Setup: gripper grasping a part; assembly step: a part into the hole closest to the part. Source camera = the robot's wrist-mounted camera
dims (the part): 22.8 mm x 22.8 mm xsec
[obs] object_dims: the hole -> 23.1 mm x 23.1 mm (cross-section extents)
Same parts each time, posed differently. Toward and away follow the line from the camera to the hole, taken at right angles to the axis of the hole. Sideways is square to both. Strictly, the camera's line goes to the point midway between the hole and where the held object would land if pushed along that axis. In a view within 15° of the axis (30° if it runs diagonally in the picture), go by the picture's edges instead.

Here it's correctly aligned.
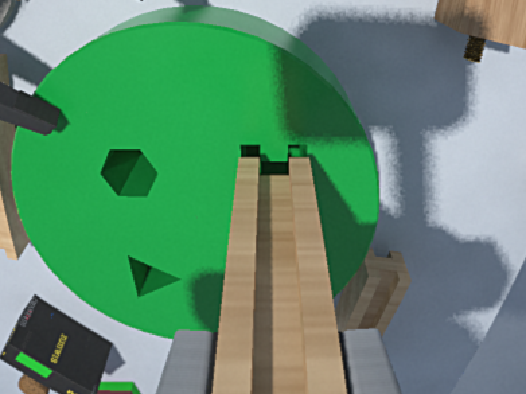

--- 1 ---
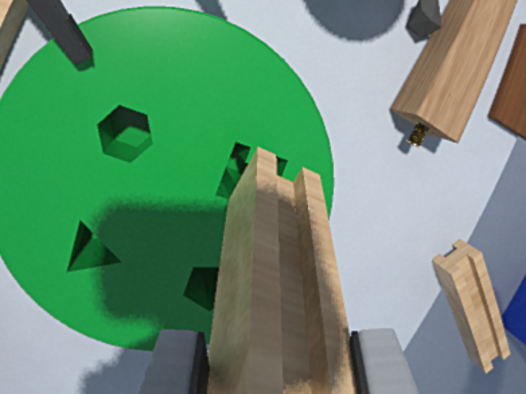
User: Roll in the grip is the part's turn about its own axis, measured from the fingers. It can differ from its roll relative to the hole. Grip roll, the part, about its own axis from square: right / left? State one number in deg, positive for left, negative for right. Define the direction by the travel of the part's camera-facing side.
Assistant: -27.0
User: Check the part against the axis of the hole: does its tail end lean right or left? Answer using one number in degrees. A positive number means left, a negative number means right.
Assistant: 12.1
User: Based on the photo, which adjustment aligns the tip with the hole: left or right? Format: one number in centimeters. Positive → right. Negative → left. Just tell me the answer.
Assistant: -0.18
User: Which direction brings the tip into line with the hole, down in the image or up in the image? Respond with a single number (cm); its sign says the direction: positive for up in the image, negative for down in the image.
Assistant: -0.40
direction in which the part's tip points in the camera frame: [-0.01, -0.47, 0.88]

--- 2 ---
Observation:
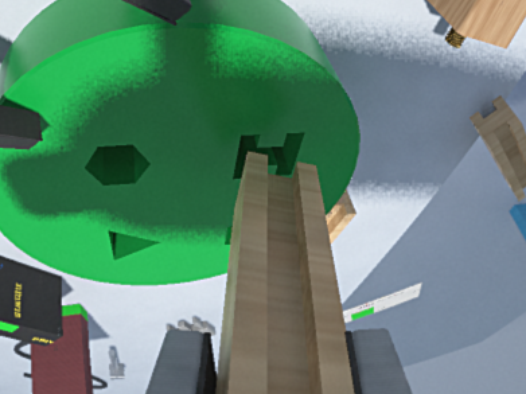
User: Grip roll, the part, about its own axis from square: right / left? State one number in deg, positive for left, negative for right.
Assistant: -13.3
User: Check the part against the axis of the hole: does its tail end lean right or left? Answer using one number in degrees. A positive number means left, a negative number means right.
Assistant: 8.2
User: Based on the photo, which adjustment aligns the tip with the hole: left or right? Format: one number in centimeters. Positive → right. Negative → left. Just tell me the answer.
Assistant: 0.12
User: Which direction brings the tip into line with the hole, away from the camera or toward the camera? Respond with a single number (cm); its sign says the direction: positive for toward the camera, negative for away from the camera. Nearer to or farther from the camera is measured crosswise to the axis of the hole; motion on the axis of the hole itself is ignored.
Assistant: -0.17
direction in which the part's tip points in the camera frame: [-0.01, -0.47, 0.88]

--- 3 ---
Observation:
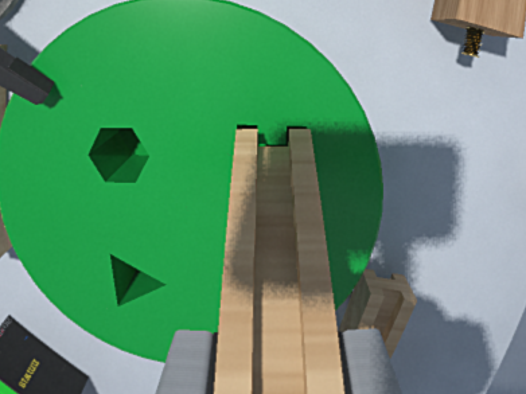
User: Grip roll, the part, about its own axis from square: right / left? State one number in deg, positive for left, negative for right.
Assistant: -0.1
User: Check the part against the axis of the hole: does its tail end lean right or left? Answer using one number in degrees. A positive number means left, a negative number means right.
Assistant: 0.9
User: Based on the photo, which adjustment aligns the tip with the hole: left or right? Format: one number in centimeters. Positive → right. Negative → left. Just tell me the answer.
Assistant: -0.07
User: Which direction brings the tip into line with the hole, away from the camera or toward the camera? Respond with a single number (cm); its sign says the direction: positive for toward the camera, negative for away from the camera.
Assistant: -0.17
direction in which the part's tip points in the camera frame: [-0.01, -0.61, 0.79]

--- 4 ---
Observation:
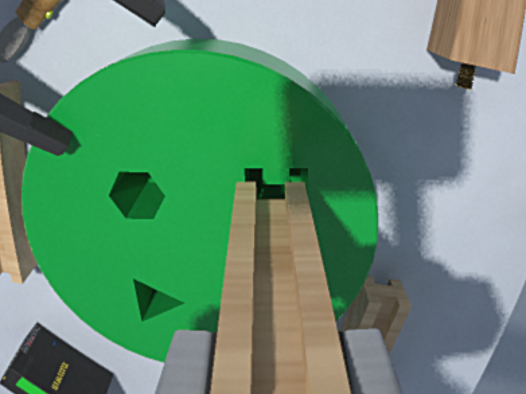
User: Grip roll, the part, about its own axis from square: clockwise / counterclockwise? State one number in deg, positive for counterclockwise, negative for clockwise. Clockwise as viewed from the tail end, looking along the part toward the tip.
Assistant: 0.0
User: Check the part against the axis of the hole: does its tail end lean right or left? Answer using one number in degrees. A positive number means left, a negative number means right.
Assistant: -0.9
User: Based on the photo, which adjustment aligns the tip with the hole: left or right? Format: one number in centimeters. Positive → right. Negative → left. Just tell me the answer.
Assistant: 0.22
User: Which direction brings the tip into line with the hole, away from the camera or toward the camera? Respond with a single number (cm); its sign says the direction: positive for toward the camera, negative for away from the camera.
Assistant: 0.02
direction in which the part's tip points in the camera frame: [-0.02, -0.35, 0.94]

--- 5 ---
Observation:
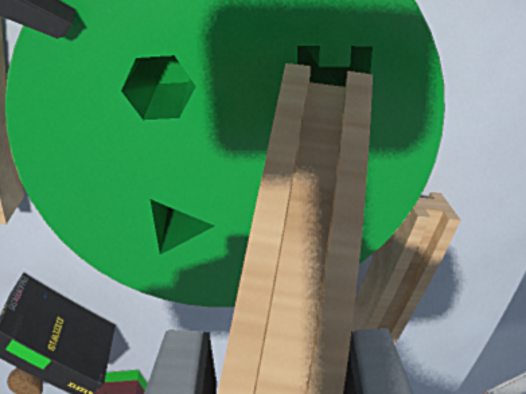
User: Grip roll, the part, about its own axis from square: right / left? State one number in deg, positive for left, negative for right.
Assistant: 1.3
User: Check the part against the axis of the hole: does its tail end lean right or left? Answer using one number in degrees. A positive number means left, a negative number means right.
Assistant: 14.5
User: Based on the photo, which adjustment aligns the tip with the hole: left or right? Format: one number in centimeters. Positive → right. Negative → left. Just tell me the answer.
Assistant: 0.51
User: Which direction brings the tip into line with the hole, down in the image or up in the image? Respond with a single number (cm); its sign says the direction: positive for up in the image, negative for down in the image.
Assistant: -0.01
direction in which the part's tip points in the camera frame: [0.17, -0.85, 0.49]

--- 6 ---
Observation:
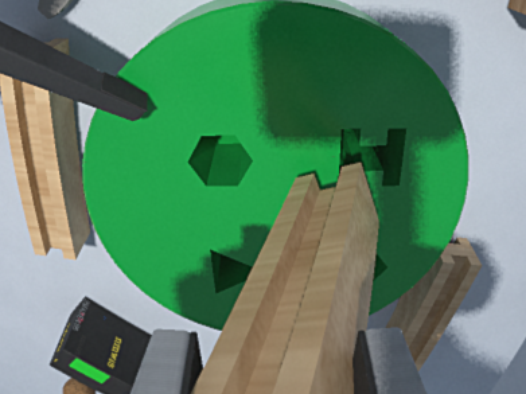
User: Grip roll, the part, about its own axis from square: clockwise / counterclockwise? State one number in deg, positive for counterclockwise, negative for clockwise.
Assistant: 21.4
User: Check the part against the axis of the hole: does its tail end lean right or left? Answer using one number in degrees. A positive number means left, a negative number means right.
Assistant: 13.0
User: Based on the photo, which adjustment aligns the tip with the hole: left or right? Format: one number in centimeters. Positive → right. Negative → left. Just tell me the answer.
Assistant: 1.57
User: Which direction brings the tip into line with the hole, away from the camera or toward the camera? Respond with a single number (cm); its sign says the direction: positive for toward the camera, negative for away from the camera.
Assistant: 0.47
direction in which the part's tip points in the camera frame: [0.25, -0.41, 0.87]

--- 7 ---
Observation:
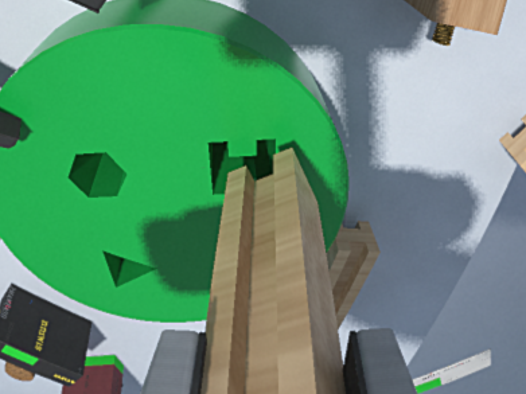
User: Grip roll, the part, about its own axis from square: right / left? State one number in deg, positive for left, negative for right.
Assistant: 23.9
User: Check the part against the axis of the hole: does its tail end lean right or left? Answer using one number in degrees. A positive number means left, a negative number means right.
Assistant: 5.0
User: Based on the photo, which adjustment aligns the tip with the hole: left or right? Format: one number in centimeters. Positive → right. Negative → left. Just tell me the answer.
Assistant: -0.96
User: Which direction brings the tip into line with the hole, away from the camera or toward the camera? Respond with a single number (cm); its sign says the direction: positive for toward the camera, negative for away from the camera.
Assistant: 0.16
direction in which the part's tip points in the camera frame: [-0.01, -0.47, 0.88]
